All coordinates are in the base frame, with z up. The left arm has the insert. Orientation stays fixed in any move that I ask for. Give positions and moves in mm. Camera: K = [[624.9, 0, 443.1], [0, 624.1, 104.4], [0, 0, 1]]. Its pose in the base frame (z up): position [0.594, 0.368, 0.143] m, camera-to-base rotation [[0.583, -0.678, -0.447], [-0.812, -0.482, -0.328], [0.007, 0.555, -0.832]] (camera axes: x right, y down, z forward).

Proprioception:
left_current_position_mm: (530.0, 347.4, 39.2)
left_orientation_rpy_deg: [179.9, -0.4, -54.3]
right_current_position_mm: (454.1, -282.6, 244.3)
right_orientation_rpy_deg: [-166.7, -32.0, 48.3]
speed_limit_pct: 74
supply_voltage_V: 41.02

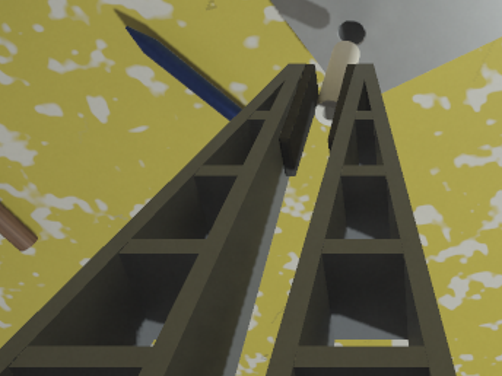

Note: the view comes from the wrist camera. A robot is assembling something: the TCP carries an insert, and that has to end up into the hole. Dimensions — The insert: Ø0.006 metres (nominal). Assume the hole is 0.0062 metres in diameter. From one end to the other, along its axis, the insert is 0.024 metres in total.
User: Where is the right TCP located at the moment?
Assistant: (454.1, -282.6, 244.3)
